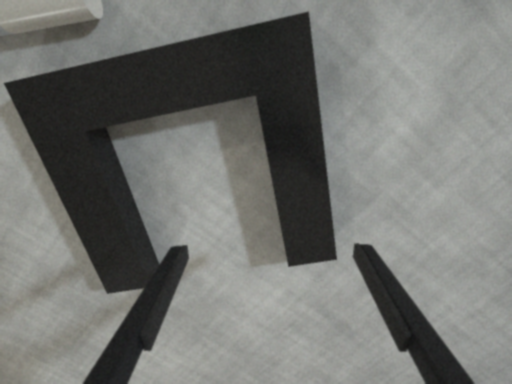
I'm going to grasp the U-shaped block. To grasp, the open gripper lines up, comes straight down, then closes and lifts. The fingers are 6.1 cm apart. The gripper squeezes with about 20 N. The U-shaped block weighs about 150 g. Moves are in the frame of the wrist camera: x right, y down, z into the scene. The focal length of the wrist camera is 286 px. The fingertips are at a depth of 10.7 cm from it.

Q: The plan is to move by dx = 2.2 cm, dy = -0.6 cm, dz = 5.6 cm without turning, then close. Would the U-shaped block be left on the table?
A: No.
